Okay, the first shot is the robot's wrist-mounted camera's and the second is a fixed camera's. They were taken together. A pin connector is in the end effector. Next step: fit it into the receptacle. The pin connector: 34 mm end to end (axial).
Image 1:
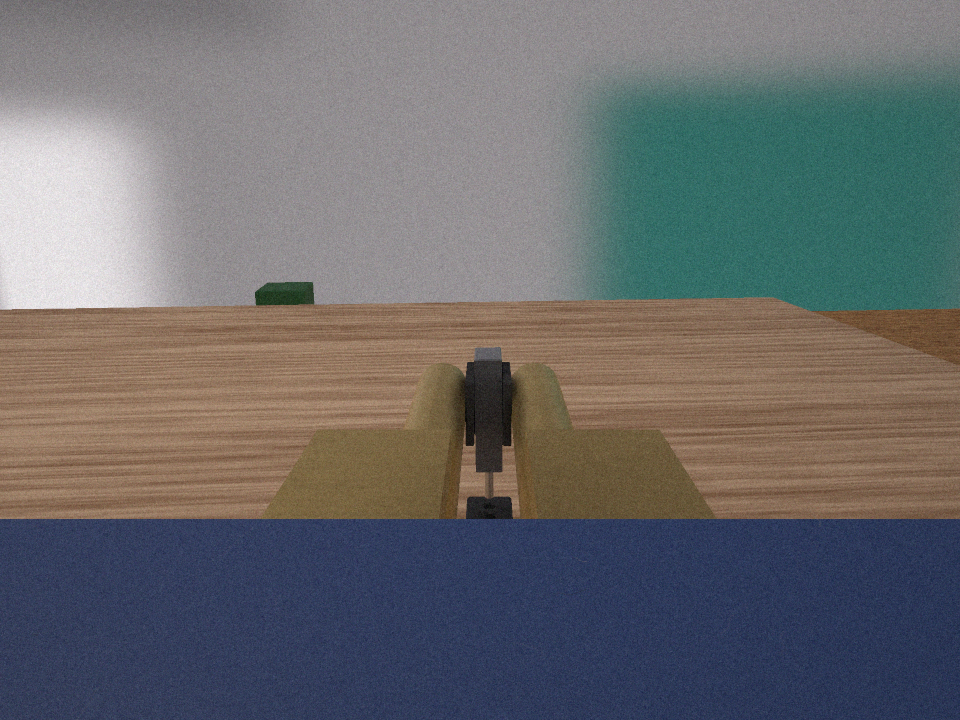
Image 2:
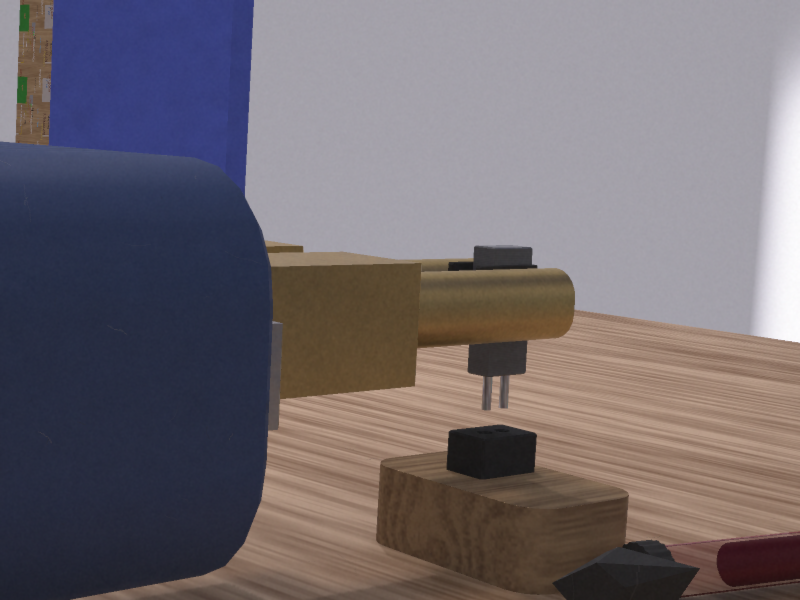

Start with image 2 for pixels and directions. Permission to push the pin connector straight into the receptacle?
Yes. It's lined up and straight, so slide it straight in.
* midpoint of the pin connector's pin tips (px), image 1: (489, 492)
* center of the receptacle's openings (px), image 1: (489, 510)
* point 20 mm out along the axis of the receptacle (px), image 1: (489, 432)
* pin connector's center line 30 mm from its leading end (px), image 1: (488, 371)
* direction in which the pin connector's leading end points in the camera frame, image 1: [0.01, 0.97, 0.26]
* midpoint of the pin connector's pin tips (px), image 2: (494, 408)
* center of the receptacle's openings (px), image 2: (493, 431)
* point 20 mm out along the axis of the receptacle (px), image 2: (499, 337)
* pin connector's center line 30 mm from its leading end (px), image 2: (502, 266)
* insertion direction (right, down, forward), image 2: [-0.06, 0.99, 0.10]
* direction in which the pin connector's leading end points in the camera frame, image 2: [-0.05, 0.99, 0.10]
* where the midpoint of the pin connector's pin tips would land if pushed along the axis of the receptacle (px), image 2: (493, 431)
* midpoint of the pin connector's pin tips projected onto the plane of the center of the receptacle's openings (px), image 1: (489, 510)
